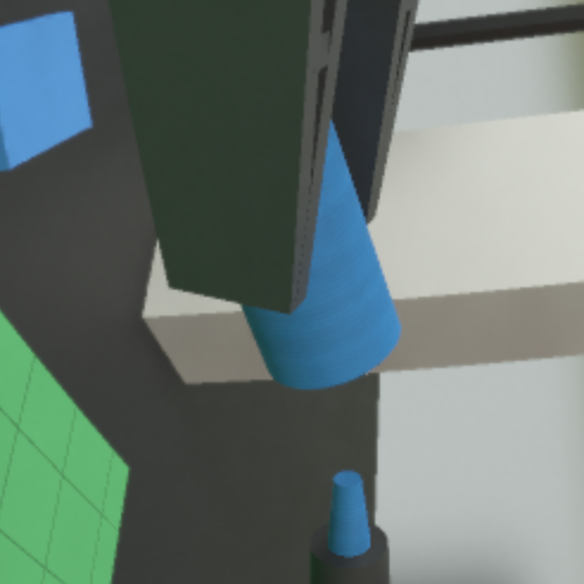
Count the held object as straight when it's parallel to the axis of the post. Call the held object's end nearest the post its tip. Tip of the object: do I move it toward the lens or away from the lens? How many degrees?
Toward the lens, 5°
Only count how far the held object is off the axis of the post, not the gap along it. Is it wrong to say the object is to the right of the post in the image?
Yes
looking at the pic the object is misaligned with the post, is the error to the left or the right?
to the left
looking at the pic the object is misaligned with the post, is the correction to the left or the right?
to the right
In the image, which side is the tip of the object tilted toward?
Right
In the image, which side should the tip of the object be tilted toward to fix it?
Left
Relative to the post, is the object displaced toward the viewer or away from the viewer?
Toward the viewer
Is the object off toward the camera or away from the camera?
toward the camera
